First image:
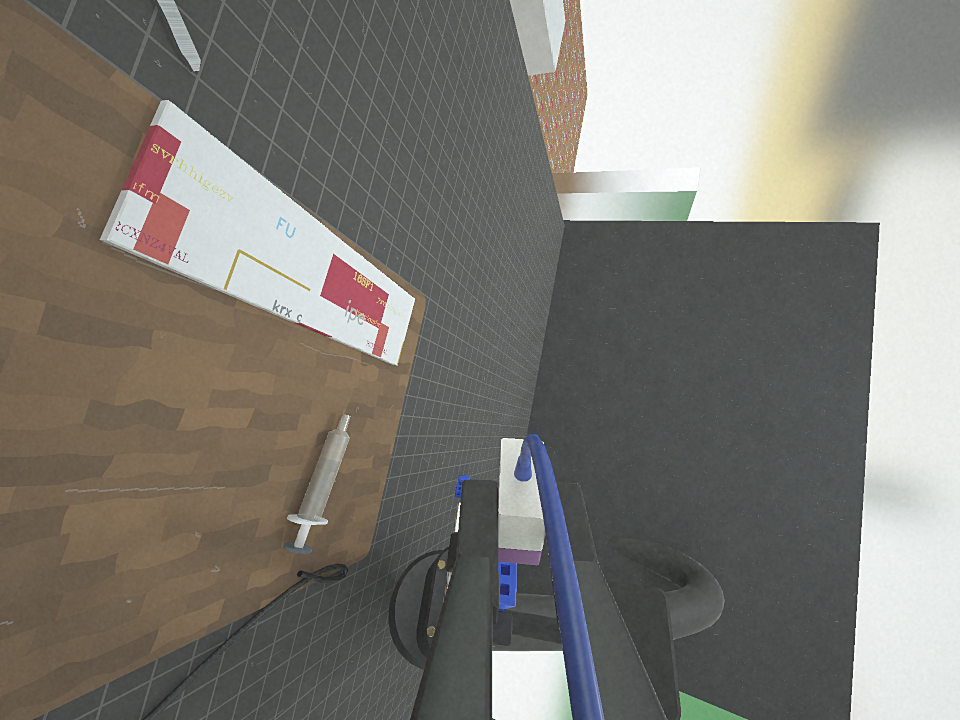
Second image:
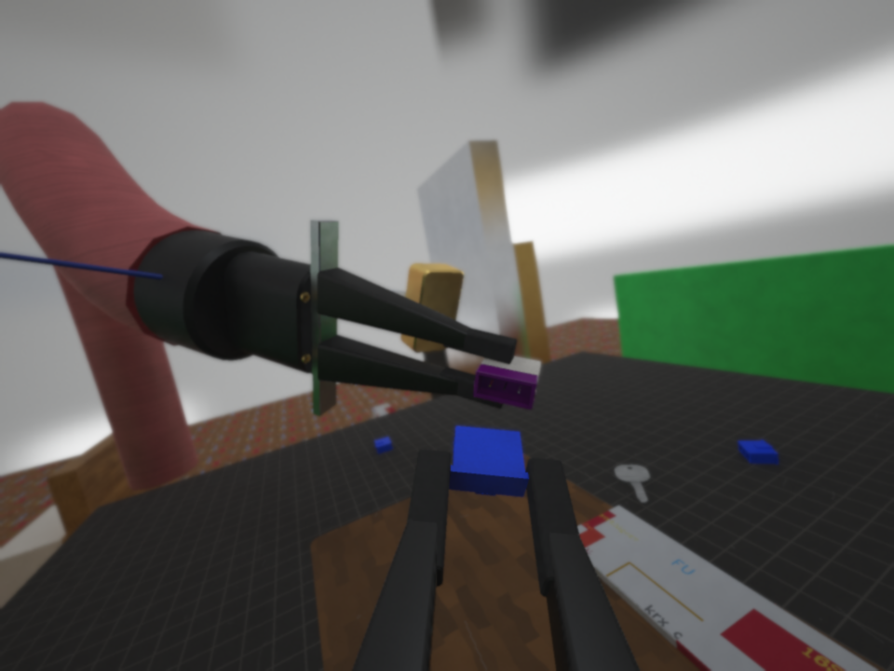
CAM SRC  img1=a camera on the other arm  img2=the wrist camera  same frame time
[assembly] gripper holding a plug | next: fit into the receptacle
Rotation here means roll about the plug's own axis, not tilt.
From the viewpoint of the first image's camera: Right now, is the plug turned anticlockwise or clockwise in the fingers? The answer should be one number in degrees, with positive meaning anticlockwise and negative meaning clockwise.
2

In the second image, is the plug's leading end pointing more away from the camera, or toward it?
away

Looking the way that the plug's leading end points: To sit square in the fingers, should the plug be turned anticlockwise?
yes
